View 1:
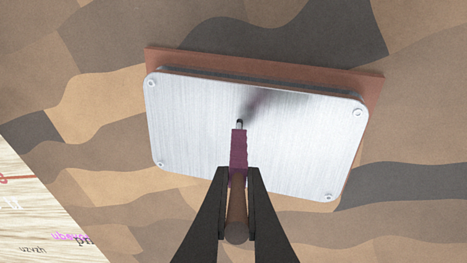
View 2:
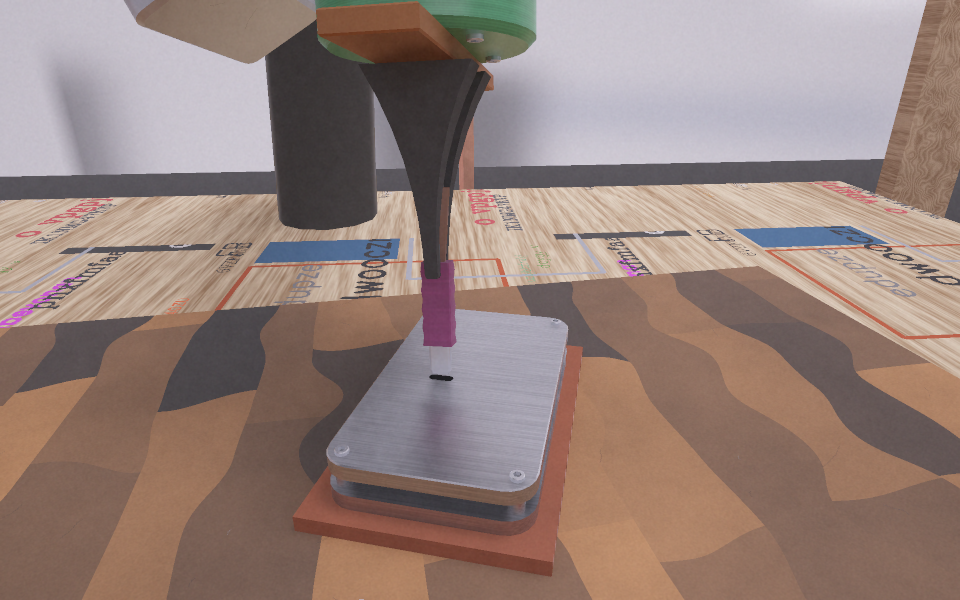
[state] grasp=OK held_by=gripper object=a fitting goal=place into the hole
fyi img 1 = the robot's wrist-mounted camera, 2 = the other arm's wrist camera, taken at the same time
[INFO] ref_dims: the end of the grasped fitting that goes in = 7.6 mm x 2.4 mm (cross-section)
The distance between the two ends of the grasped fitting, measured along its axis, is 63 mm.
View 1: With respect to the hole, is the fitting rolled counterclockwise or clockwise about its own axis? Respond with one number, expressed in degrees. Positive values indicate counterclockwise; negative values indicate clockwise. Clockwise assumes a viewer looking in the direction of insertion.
0
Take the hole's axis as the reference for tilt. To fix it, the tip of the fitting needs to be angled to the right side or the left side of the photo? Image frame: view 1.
It needs to be angled to the right side.
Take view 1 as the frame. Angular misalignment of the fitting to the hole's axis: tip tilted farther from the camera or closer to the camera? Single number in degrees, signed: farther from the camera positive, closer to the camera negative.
6
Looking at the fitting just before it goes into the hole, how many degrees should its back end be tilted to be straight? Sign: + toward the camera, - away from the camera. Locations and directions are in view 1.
-6°
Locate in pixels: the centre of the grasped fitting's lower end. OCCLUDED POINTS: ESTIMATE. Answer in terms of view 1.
(238, 127)
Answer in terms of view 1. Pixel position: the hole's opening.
(239, 126)
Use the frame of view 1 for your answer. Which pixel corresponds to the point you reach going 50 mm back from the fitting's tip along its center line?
(237, 201)
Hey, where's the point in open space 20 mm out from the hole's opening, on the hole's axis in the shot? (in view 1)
(229, 149)
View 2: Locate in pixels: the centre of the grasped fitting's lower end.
(441, 373)
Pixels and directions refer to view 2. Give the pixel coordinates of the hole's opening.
(441, 377)
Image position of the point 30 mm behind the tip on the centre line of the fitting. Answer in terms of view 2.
(438, 287)
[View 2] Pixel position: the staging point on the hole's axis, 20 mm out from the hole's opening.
(439, 325)
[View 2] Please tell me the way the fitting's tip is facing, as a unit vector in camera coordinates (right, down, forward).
[0.02, 0.98, 0.21]
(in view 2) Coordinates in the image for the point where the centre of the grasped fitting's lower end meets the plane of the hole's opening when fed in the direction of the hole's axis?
(441, 377)
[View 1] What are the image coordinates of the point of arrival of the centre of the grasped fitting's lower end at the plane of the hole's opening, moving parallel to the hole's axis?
(239, 126)
